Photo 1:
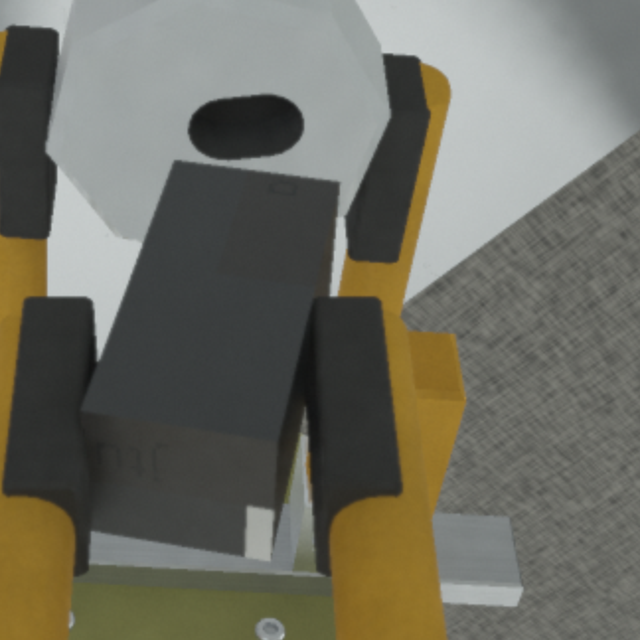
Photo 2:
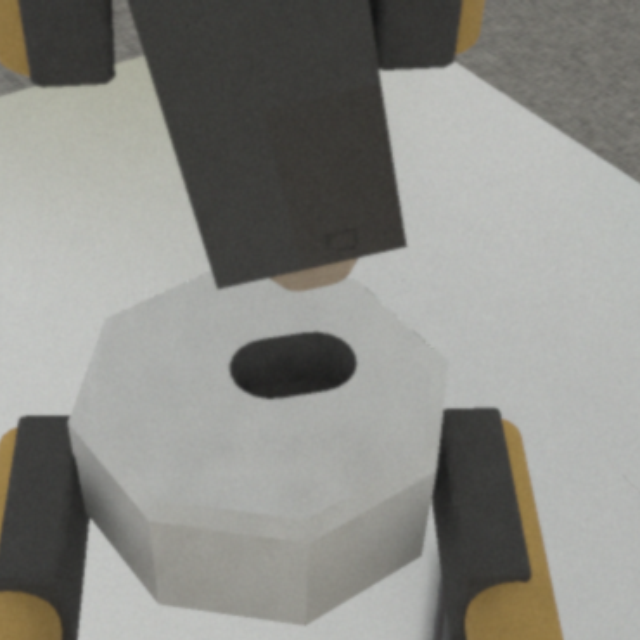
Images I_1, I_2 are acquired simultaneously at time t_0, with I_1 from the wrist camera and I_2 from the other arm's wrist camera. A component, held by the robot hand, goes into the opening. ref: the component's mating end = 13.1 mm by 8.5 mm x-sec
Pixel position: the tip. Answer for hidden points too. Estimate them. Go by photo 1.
(266, 191)

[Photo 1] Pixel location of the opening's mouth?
(246, 127)

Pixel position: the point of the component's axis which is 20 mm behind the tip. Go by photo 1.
(231, 309)

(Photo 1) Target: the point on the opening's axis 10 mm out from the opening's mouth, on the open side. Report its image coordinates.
(247, 182)

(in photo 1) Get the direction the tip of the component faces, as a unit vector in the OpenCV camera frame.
[0.20, -0.71, 0.68]

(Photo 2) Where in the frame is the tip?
(315, 272)

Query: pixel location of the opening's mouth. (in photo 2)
(293, 364)

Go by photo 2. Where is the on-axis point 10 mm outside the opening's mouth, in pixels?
(295, 293)

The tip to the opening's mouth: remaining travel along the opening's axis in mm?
12 mm

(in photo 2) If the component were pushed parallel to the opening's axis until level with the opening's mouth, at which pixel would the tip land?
(311, 360)

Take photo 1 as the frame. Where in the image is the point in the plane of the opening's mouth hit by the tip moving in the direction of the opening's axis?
(263, 124)

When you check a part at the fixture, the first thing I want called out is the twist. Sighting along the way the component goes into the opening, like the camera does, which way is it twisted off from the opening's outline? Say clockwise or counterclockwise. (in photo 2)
clockwise

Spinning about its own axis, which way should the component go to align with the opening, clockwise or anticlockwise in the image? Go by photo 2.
It should go anticlockwise.

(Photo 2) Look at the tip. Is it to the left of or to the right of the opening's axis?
right

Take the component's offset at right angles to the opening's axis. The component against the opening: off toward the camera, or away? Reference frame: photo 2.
away

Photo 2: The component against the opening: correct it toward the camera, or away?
toward the camera
